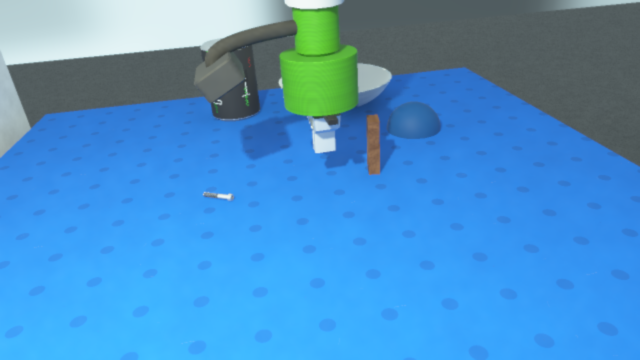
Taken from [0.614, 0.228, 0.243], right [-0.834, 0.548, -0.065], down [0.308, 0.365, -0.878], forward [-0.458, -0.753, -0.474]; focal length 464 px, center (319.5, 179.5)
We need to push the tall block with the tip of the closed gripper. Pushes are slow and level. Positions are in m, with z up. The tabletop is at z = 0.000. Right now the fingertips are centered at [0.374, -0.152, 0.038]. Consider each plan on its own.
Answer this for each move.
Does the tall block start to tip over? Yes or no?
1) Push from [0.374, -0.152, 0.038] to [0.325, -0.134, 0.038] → Yes
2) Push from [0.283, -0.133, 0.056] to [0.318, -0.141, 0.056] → Yes
